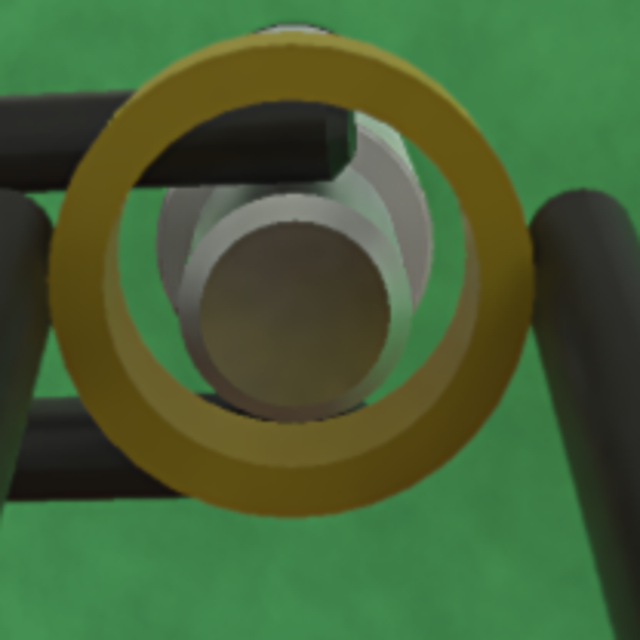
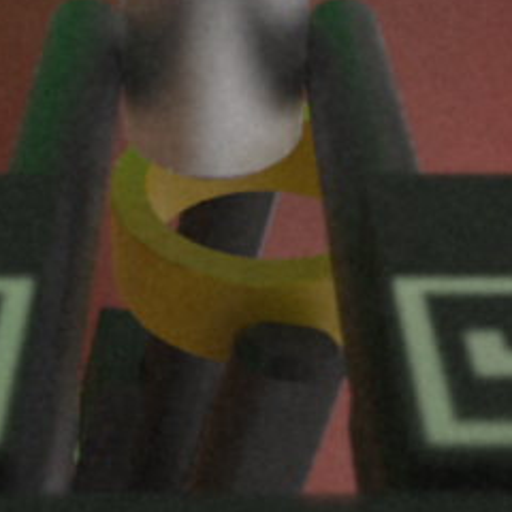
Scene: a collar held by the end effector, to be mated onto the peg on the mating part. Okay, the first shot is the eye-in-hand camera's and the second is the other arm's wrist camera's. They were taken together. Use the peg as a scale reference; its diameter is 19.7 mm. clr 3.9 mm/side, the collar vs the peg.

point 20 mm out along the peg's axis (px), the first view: x=295, y=377
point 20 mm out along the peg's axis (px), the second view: x=211, y=277
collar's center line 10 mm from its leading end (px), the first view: x=291, y=282
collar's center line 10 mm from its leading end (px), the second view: x=264, y=250
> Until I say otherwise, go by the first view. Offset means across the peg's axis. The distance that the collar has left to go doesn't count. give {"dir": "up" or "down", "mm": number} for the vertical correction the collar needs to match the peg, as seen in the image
{"dir": "down", "mm": 6.2}
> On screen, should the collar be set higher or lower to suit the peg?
lower
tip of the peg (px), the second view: x=212, y=138
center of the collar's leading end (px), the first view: x=291, y=255
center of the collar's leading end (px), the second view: x=267, y=181
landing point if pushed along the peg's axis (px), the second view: x=268, y=138
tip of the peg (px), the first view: x=295, y=314
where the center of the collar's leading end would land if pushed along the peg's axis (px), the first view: x=291, y=241
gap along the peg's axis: 6.0 mm
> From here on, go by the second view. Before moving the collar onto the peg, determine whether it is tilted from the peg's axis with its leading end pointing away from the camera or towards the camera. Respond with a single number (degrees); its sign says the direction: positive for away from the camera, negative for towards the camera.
+0.1
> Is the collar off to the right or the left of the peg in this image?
The right
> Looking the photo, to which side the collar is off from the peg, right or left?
Right
